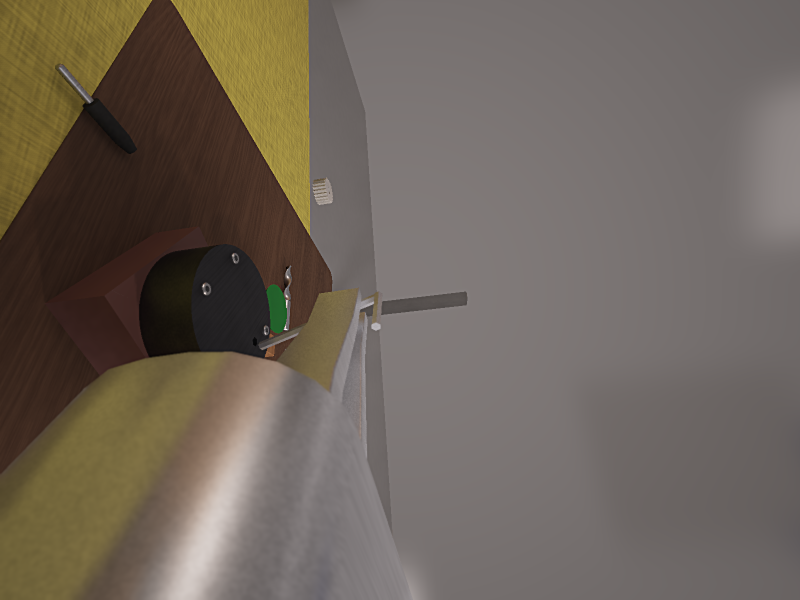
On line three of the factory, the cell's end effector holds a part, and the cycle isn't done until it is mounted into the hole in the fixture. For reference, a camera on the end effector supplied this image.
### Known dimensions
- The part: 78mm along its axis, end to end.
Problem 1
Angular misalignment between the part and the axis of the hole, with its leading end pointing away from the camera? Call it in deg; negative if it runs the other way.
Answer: +7.7

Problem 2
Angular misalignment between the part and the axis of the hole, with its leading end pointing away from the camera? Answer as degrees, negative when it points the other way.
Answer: +7.7

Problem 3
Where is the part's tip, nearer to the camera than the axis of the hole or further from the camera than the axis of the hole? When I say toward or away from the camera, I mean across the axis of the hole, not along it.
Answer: nearer

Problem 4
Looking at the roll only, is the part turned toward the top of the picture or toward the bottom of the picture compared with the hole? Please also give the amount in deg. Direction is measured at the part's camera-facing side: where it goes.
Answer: Can't tell exactly from this view: somewhere between 28.0 deg up and 28.0 deg down. A closer look or another angle would help.

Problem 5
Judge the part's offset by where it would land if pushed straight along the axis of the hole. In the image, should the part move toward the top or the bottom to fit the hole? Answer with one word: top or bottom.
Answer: top

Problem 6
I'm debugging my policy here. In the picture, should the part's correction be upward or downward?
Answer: Upward

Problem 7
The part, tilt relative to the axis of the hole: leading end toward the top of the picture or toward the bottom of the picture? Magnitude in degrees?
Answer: down, 14.6 deg

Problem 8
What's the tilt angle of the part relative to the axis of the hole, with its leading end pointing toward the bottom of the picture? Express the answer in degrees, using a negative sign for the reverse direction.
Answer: +14.6
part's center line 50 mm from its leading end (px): (336, 314)
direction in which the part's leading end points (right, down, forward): [-0.90, 0.38, 0.21]
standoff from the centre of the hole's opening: 5.4 mm
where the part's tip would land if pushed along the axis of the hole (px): (251, 347)
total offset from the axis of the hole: 5.0 mm
